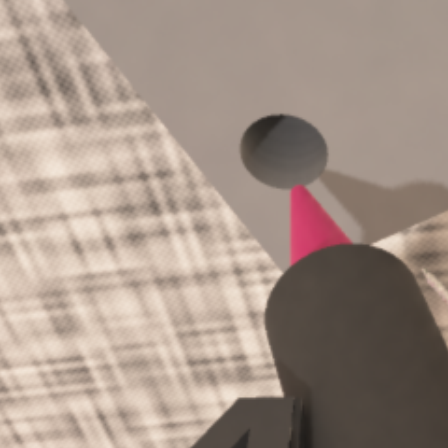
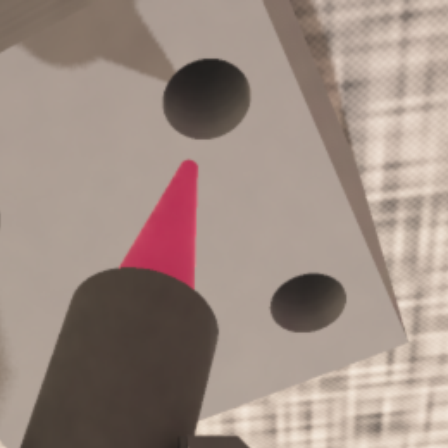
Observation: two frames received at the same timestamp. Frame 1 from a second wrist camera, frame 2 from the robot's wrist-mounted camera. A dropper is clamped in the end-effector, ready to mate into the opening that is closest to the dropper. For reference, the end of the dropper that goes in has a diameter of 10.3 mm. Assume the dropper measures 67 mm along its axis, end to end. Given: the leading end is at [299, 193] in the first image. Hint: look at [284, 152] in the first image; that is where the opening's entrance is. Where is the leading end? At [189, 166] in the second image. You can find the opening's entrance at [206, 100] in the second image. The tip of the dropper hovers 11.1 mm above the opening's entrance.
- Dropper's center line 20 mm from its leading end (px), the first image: [333, 285]
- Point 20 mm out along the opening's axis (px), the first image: [271, 257]
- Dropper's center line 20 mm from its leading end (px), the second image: [153, 288]
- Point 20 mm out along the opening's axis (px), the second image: [220, 194]
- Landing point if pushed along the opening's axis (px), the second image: [183, 116]
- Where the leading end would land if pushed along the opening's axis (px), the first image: [304, 137]

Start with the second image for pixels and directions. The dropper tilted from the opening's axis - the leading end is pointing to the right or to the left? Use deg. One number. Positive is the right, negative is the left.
15

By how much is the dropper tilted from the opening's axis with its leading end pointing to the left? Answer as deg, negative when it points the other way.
-15

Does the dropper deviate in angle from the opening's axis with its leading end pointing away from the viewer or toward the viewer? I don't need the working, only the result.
Toward

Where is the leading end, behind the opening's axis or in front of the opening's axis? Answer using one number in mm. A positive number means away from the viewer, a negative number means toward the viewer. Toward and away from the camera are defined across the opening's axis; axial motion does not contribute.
1.6

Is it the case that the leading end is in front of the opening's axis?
No

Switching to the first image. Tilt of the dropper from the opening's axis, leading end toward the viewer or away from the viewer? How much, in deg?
10 degrees away

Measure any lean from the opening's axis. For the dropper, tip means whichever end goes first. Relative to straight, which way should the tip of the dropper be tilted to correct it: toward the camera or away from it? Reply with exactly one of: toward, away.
toward
